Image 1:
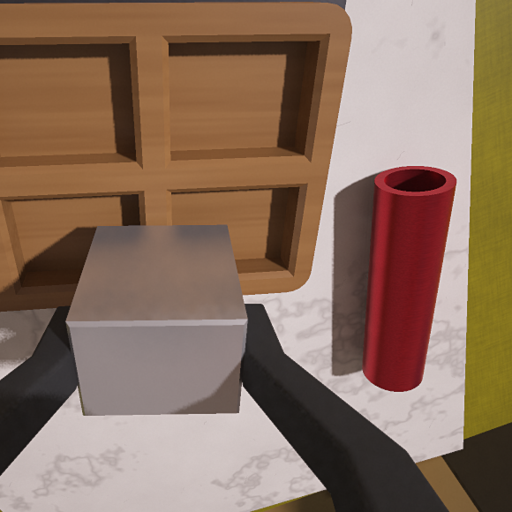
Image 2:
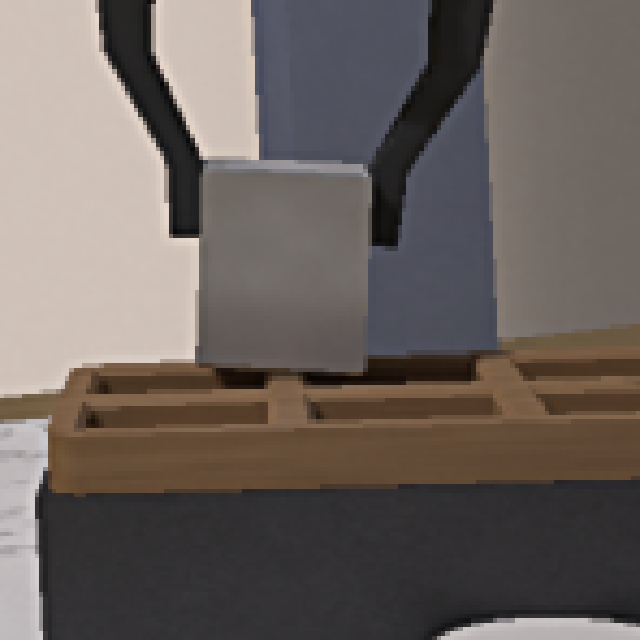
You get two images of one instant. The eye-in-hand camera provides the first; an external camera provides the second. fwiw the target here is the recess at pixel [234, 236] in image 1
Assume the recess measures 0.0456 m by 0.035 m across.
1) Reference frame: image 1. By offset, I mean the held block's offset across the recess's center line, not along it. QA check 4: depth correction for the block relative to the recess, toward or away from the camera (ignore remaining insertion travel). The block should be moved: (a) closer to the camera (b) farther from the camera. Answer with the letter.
a
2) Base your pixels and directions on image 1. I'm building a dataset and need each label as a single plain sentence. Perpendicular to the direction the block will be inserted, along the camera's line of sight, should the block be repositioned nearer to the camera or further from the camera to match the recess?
It should be repositioned nearer to the camera.
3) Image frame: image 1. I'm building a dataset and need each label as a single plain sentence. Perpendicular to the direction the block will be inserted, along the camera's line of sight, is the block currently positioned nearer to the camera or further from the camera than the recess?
It is positioned further from the camera.
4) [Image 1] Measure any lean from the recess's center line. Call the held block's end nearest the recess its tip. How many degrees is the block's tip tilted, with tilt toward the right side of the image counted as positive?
5°
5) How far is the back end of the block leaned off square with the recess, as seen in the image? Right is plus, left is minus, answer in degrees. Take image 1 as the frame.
-5°
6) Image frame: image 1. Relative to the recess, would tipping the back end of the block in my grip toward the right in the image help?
Yes
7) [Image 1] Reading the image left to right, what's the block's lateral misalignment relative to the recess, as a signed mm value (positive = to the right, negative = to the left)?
-28 mm
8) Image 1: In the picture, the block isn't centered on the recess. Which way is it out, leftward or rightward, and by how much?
Leftward, 28 mm
